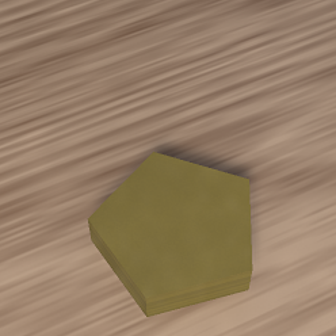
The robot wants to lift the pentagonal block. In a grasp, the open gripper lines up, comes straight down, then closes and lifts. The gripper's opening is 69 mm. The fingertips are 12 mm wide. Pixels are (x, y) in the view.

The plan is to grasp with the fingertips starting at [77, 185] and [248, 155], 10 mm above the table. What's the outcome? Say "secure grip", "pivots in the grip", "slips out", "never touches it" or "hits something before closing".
slips out
